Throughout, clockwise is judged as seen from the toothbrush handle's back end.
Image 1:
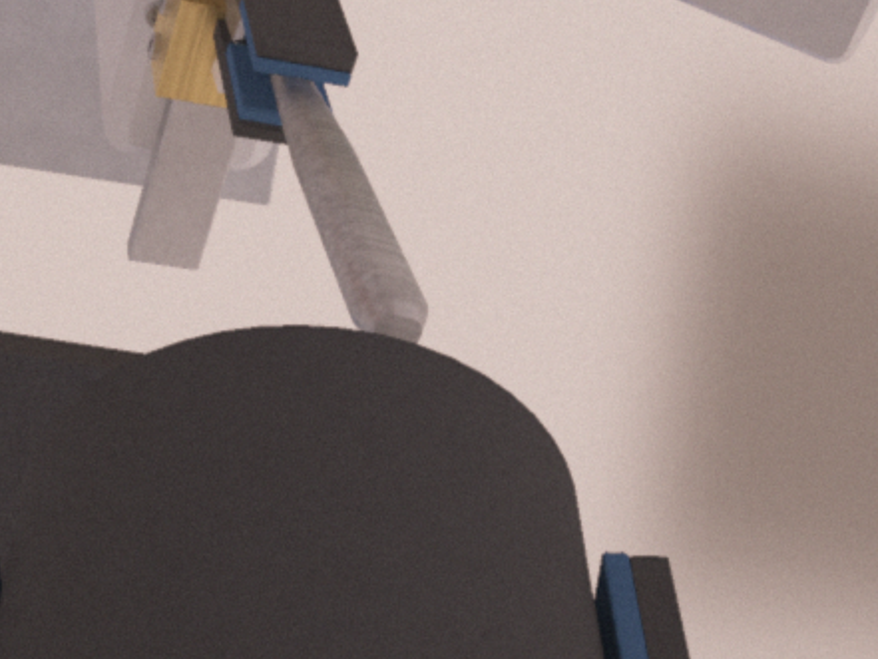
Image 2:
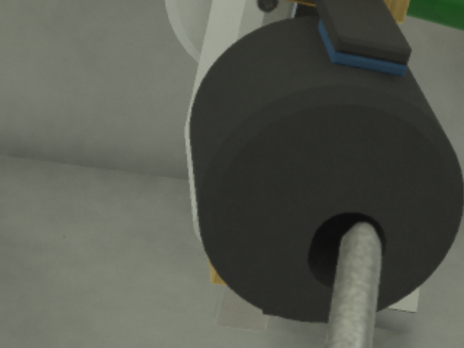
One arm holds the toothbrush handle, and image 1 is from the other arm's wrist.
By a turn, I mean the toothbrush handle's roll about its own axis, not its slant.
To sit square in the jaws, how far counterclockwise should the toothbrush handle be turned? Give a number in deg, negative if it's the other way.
-4.9
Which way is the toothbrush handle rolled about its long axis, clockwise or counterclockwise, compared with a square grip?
Counterclockwise
